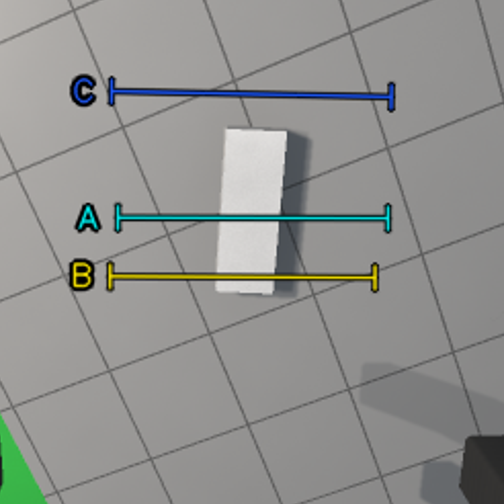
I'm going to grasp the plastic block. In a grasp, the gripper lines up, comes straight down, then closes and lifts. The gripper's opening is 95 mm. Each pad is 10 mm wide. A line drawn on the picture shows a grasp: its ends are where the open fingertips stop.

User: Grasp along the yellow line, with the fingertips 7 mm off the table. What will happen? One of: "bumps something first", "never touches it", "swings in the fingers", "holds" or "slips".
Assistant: holds
